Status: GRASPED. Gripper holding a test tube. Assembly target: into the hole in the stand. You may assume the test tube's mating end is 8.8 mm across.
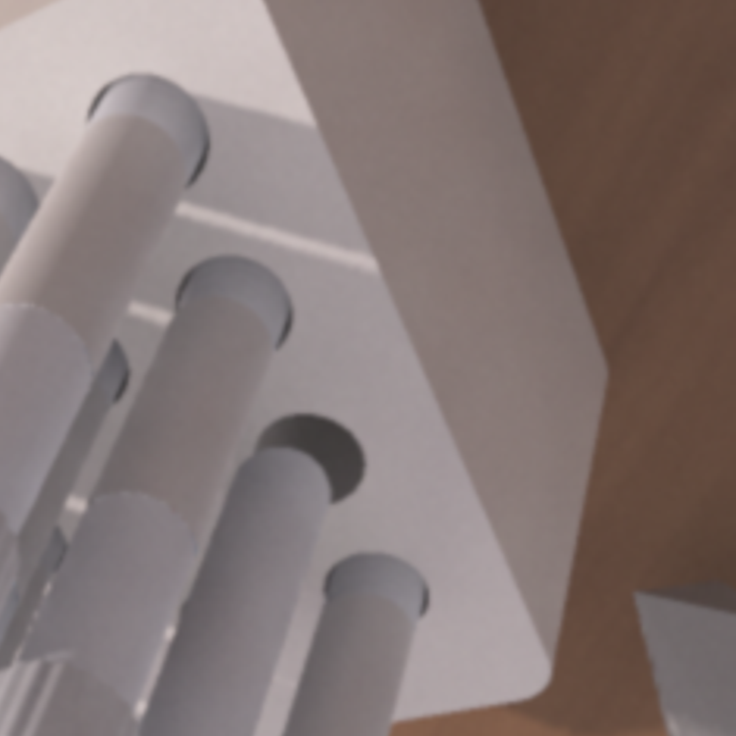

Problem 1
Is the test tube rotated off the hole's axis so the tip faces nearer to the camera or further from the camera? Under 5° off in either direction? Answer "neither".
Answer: neither
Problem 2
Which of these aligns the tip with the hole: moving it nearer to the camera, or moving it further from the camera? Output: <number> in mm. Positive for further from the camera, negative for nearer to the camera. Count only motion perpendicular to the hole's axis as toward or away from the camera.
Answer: -1.8
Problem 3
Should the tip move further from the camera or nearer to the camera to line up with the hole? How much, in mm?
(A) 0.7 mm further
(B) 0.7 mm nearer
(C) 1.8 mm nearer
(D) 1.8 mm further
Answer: C
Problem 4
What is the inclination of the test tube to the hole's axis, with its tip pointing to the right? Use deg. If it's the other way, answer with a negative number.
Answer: 0
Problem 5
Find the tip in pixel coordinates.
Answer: (283, 484)
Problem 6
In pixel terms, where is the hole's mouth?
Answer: (309, 461)
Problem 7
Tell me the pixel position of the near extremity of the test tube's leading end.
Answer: (295, 449)
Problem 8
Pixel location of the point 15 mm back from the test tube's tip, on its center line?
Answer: (244, 596)
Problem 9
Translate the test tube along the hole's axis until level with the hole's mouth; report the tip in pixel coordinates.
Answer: (288, 471)
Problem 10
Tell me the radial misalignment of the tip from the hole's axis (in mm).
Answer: 2.3
